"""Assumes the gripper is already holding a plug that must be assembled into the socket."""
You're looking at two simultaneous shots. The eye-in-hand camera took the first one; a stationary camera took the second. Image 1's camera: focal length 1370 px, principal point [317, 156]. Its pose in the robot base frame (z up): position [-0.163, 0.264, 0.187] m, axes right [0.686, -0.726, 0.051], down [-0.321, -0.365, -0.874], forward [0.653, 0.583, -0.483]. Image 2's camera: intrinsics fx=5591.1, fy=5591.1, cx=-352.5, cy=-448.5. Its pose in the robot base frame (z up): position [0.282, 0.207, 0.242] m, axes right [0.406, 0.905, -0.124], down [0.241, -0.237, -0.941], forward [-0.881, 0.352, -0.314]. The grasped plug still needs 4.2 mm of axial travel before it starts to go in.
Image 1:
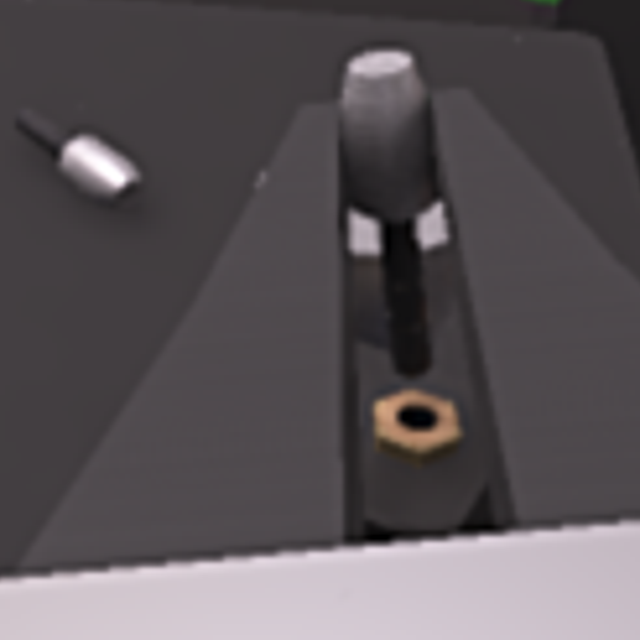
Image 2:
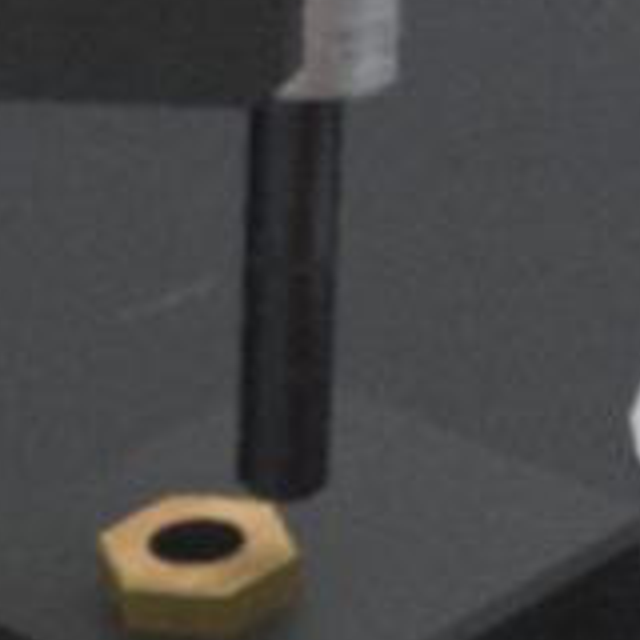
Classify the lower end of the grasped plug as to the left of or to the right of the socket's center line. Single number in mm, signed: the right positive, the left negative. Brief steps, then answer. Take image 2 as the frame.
Tip at [281, 491], socket at [196, 541]
Gap along the axis ≈ 4.2 mm
Pushed straight in, it lands at [287, 545]
Its miss has a component of 89.8 px to the right
Scale that way ≈ 14.56 px/mm
Offset = 89.8 / 14.56 = 6.2 mm
Answer: 6.2

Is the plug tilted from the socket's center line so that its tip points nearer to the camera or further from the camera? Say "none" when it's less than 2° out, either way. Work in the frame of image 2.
Nearer

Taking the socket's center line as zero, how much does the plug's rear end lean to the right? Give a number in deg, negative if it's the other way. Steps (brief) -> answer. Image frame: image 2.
Tip at [281, 491]
20 mm back along its center line: [291, 212]
If it were straight, that would be at [255, 228]
The difference has a component of 37.8 px to the right
At about 14.86 px/mm, that's 37.8 / 14.86 = 2.5 mm
Its rear end leans asin(2.5 / 20) = 7° that way, so its tip points to the left
Answer: 7
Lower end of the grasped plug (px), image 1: [413, 370]
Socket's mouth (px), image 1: [417, 418]
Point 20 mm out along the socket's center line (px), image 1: [428, 311]
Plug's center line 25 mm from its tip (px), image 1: [397, 230]
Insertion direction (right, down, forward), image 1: [-0.05, 0.87, 0.48]
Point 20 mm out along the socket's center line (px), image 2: [169, 281]
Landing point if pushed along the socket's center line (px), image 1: [410, 391]
